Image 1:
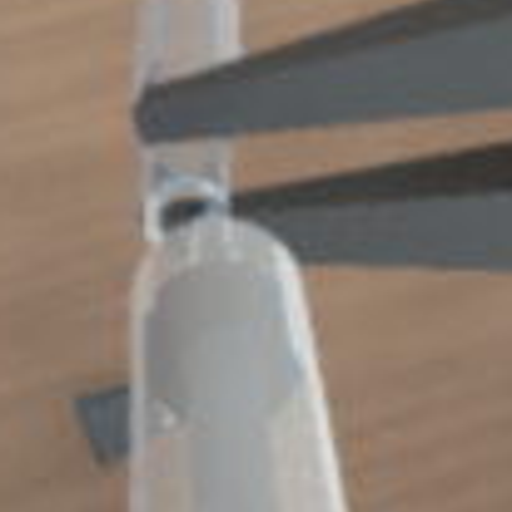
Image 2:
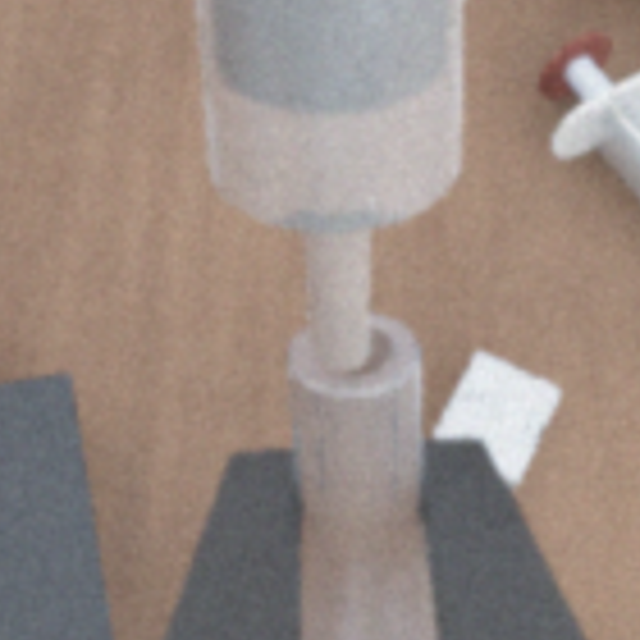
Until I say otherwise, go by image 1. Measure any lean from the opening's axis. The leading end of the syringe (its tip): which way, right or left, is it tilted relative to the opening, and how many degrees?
Left, 1.8°
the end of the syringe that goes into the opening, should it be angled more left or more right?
right
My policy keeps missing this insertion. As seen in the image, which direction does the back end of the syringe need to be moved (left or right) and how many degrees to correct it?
Left, 1.8 degrees
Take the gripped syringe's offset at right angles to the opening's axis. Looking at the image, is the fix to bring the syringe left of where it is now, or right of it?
The fix is to bring it left.
